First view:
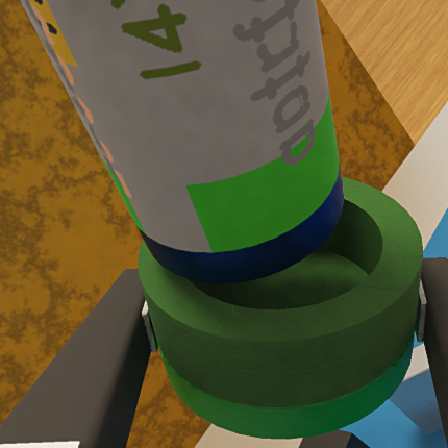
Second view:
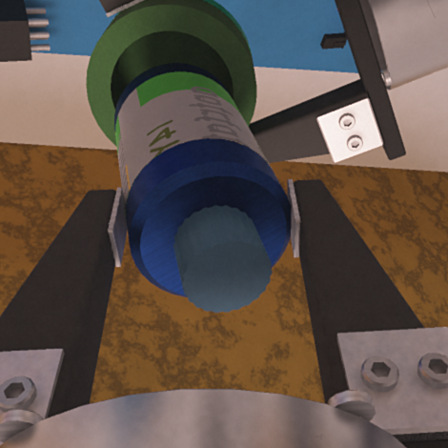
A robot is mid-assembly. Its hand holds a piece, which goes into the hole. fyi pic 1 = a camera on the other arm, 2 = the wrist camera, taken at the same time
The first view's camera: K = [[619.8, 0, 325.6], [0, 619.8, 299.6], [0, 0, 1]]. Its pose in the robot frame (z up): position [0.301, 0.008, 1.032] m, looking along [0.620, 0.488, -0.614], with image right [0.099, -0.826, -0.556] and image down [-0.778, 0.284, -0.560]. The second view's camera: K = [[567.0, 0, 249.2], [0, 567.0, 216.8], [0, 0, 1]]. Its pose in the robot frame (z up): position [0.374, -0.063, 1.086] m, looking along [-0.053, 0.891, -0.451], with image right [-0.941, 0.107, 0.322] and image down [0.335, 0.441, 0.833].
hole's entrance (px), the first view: [281, 241]
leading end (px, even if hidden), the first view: [245, 215]
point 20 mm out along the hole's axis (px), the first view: [272, 135]
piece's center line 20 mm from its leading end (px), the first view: [214, 115]
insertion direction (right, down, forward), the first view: [0.02, 0.75, 0.66]
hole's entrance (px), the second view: [172, 93]
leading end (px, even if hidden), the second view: [174, 118]
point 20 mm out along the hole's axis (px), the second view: [167, 119]
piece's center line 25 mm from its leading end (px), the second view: [188, 159]
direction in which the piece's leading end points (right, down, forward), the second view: [-0.24, -0.55, 0.80]
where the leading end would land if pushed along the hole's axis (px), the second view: [175, 113]
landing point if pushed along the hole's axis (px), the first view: [248, 236]
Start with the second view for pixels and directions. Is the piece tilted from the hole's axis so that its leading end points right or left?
left
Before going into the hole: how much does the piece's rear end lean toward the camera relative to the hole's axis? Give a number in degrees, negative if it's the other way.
0
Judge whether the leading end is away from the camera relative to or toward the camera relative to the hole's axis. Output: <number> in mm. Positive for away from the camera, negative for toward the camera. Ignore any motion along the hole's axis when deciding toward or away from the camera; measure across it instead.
6
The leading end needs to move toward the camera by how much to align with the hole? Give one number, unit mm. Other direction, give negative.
6
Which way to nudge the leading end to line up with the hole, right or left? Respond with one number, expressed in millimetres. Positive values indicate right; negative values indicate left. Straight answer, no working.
-2
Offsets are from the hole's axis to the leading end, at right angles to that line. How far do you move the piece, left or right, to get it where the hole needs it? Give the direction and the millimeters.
2 mm left
